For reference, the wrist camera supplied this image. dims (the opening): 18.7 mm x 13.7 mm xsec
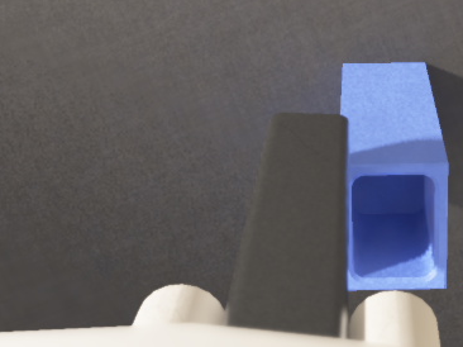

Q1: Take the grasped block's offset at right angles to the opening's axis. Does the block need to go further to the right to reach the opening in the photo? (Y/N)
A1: Y
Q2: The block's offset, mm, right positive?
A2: -14 mm
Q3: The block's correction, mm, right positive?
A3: 14 mm
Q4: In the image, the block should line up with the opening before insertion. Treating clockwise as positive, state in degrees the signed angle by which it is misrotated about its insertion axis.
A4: +3°
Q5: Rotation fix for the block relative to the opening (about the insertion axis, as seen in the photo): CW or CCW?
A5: CCW
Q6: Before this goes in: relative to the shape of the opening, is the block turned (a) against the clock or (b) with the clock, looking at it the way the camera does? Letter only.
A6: b
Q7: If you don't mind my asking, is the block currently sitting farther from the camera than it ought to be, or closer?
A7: closer
